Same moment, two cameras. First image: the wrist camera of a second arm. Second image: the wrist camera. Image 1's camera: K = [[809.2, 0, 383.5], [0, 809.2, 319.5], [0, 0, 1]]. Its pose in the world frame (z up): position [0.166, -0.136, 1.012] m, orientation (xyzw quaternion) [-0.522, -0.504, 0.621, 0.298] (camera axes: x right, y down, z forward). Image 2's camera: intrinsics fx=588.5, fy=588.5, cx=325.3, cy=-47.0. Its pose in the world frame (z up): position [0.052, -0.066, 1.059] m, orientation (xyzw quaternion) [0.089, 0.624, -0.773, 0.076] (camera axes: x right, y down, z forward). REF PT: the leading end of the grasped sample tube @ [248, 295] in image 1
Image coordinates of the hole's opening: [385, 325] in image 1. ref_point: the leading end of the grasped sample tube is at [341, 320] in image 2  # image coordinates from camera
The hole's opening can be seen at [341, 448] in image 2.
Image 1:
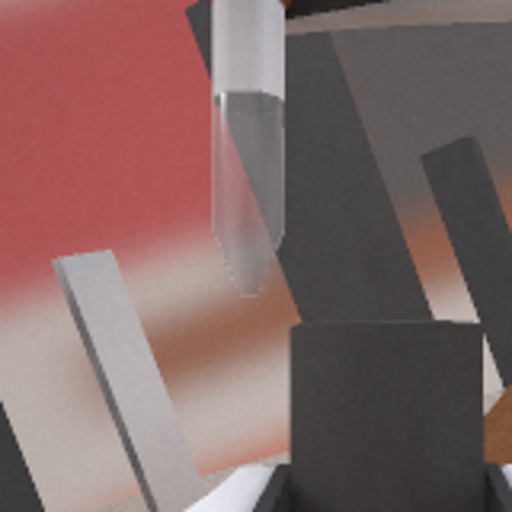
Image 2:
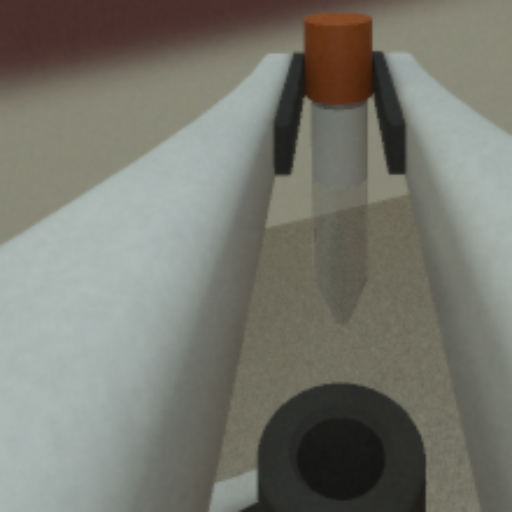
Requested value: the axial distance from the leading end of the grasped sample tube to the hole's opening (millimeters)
4.9 mm
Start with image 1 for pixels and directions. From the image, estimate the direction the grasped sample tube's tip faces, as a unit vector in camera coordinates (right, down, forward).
[0.01, 1.00, -0.06]
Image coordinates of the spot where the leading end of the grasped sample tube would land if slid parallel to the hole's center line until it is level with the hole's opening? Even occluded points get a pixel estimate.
[248, 329]
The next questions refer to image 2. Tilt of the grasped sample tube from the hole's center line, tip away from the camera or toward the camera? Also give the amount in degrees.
0°
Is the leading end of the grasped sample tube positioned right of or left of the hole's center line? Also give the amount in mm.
Right, 0.4 mm
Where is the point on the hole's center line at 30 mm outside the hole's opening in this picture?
[338, 260]
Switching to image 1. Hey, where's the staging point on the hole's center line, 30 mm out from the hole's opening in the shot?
[383, 104]
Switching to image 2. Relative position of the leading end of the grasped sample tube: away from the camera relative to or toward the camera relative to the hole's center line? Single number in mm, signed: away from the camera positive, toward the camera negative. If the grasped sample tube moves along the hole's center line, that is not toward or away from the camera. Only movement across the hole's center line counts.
+21.3
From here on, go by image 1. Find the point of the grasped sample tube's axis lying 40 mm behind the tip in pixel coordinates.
[248, 23]
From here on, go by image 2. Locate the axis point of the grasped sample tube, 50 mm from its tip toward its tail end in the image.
[338, 58]
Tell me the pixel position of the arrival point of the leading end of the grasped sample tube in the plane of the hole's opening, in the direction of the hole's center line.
[342, 344]
